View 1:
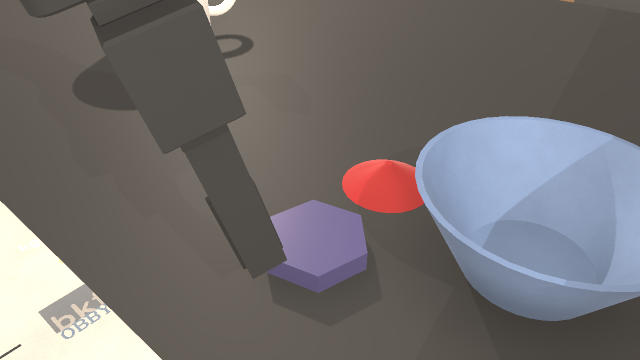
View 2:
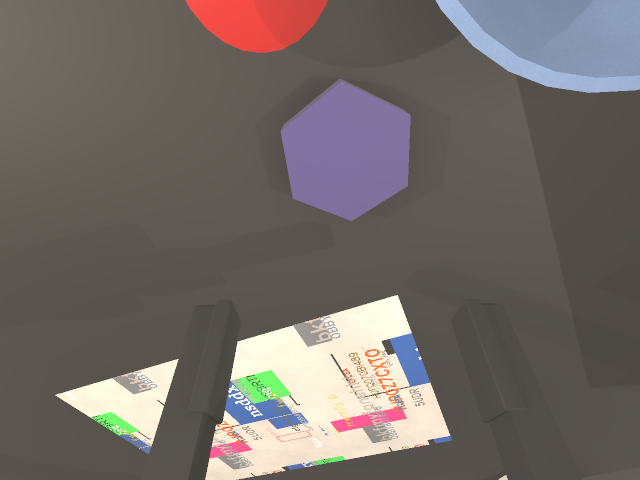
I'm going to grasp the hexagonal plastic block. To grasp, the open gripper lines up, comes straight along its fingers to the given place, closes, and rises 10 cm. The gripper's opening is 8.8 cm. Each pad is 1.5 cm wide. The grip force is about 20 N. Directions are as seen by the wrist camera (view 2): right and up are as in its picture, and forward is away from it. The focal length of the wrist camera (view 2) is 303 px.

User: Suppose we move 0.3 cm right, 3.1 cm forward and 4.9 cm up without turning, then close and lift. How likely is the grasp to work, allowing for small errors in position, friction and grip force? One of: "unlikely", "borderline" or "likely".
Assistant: borderline

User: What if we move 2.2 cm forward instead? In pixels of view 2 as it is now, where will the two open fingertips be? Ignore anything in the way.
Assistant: (249, 300) and (435, 299)

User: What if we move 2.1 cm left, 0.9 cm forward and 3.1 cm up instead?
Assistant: (195, 235) and (399, 234)

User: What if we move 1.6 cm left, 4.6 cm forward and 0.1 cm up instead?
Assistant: (231, 289) and (390, 288)

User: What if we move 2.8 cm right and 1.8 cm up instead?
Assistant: (307, 266) and (527, 265)

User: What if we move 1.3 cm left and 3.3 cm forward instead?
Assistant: (230, 296) and (402, 295)
